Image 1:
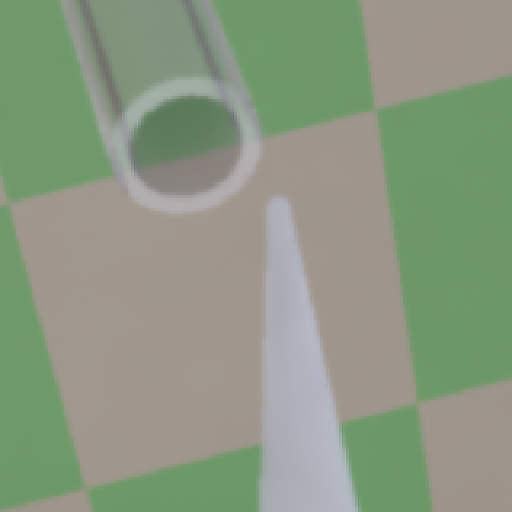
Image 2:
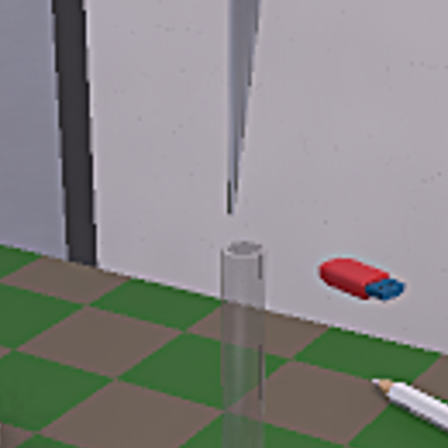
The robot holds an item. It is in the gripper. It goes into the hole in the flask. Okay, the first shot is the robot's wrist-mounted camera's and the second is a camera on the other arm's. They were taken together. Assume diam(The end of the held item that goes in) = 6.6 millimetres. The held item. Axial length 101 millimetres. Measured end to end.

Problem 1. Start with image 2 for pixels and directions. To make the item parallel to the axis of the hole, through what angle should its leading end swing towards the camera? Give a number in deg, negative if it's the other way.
11
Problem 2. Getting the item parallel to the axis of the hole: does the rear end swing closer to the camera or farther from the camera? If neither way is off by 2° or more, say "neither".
Farther
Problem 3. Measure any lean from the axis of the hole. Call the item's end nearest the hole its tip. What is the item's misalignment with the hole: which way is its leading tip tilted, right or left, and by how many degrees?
Left, 3 degrees
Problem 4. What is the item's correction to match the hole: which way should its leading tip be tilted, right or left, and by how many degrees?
Right, 3 degrees
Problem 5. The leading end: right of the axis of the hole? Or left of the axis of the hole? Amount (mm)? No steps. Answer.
3 mm left
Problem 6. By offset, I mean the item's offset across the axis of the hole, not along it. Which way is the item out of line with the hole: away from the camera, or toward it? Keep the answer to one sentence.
It is out of line away from the camera.
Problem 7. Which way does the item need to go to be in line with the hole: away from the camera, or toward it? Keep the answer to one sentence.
It needs to go toward the camera.
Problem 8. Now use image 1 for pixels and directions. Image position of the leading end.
[278, 206]
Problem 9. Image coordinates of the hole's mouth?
[186, 147]
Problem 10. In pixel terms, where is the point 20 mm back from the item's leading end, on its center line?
[293, 362]
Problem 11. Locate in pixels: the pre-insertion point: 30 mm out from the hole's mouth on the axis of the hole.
[283, 421]
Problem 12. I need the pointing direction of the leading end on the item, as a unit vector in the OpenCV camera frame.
[-0.01, -0.58, 0.82]
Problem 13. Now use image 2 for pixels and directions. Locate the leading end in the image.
[231, 213]
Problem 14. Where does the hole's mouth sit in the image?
[244, 248]
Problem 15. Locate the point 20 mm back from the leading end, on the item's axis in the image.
[236, 131]
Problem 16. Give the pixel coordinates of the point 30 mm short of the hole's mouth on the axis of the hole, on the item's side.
[245, 113]
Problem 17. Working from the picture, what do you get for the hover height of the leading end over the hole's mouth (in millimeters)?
7
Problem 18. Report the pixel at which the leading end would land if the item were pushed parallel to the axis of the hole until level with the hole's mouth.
[230, 241]
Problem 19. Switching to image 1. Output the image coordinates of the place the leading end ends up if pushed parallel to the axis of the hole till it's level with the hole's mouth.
[257, 153]
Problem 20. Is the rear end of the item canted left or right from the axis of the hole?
Left
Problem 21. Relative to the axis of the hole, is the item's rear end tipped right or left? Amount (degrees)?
7° left
